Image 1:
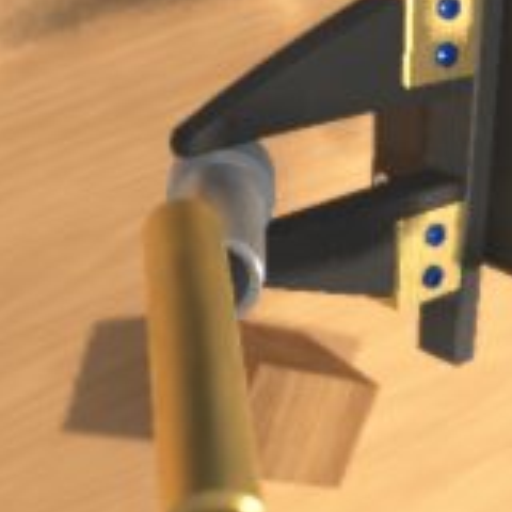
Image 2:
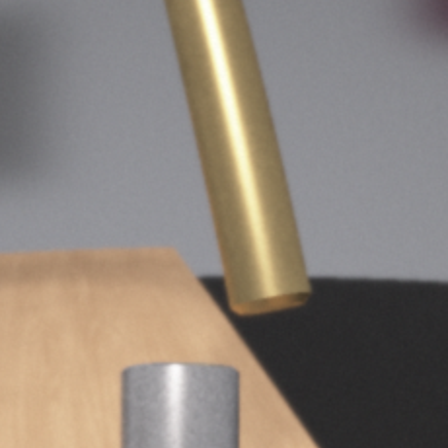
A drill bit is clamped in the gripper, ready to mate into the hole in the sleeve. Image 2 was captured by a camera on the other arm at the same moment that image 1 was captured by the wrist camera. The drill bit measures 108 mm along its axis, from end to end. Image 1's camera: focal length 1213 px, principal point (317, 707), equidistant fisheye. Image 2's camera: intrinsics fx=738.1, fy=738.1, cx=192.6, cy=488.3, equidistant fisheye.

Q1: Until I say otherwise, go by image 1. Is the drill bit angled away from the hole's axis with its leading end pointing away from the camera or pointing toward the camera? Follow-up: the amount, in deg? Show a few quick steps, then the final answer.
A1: Leading end at (182, 227)
30 mm back along its center line: (199, 395)
If it were straight, that would be at (162, 345)
The difference has a component of 48.7 px away from the camera
At about 9.23 px/mm, that's 48.7 / 9.23 = 5.3 mm
Its tail end leans asin(5.3 / 30) = 10° that way, so its leading end points toward the camera
=> toward, 10 degrees

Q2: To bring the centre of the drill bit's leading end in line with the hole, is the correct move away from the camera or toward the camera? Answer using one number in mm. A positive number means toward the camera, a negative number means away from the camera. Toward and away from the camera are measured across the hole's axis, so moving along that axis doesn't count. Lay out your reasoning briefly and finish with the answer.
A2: Image 1: leading end at (182, 227), hole at (211, 281)
Image 2: leading end at (272, 308), hole at (179, 369)
Let g be the gap along the axis, d the offset away from image 1's camera, and s the offset to the right in image 1
s ≈ -4.3 mm
In image 1 it looks -6.0 mm out along the axis: 0.41 g + 0.91 d + 0.03 s = -6.0
In image 2 it looks 6.9 mm out along the axis: 0.99 g - 0.02 d + 0.12 s = 6.9
Solving: g = 7.3 mm, d = -9.7 mm
=> -9.7

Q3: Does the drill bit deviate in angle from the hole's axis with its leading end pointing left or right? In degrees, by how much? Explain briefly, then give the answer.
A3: Leading end at (182, 227)
30 mm back along its center line: (199, 395)
If it were straight, that would be at (162, 345)
The difference has a component of 43.7 px right
At about 10.59 px/mm, that's 43.7 / 10.59 = 4.1 mm
Its tail end leans asin(4.1 / 30) = 8° that way, so its leading end points left
=> left, 8 degrees

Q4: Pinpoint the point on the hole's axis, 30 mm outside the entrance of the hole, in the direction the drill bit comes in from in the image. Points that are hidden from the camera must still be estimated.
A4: (199, 401)

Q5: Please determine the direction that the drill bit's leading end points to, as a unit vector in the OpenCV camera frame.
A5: [-0.14, -0.82, 0.56]

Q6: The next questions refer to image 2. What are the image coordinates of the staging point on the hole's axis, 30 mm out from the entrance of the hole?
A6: (180, 113)

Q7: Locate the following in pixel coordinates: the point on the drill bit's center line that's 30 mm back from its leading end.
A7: (218, 64)

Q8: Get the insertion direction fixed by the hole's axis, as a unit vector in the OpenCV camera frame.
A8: [0.00, 1.00, 0.04]

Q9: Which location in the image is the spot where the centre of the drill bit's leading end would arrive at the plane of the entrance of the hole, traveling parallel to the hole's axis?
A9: (273, 372)

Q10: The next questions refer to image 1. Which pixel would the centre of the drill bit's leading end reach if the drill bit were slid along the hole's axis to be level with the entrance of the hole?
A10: (186, 205)
